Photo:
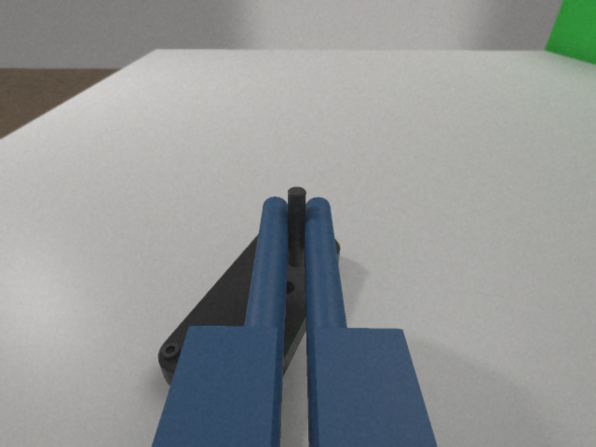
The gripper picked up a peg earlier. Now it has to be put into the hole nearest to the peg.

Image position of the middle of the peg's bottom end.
(295, 262)

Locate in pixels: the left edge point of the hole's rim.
(276, 287)

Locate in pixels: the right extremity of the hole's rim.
(294, 287)

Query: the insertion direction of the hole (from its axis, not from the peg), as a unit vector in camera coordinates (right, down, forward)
[-0.01, 0.82, 0.57]

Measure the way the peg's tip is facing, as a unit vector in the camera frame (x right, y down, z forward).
[-0.01, 0.82, 0.57]

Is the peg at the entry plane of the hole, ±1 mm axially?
No

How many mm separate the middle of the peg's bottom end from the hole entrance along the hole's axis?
12 mm

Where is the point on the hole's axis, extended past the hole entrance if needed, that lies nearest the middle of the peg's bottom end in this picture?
(285, 265)

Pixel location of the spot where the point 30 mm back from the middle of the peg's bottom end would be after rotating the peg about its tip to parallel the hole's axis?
(296, 195)

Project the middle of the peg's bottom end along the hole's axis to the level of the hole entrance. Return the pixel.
(295, 284)

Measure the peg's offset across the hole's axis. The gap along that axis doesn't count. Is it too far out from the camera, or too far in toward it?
Too far out from the camera, 1 mm.

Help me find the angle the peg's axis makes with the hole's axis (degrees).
0°
